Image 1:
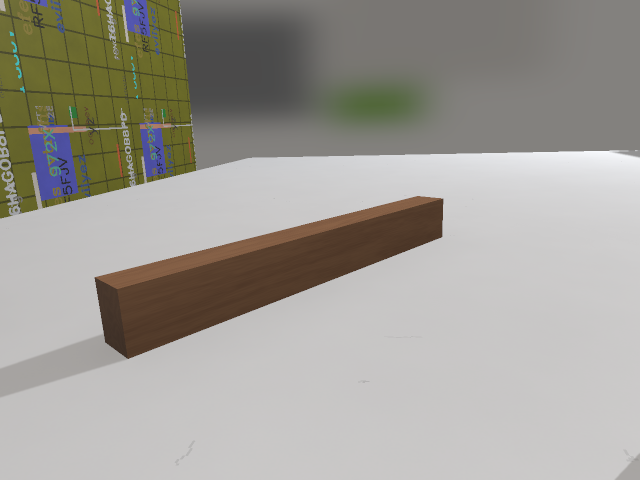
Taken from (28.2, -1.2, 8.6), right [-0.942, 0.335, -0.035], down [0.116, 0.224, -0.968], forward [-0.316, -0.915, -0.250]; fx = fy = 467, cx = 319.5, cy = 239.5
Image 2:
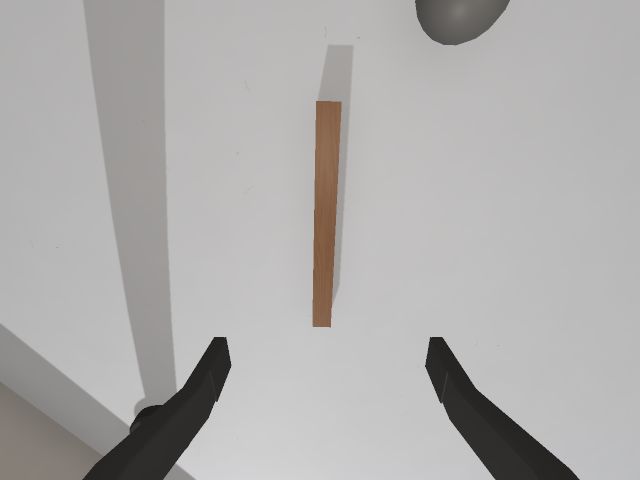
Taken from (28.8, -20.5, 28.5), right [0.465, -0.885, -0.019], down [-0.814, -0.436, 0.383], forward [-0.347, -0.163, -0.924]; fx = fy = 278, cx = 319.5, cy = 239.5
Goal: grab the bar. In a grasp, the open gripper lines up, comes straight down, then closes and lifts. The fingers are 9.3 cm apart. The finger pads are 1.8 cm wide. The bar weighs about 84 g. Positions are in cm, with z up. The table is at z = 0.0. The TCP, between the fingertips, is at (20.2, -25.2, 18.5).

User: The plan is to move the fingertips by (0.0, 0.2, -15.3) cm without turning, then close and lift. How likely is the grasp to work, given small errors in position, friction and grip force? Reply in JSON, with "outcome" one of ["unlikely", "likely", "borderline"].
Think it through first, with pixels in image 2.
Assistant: Open fingertips: (277, 233) and (372, 232)
Their height above the table: 3.2 cm
Way in: clear.
Between the pads: nothing. They close 0.4 cm short of it.
Answer: {"outcome": "unlikely"}
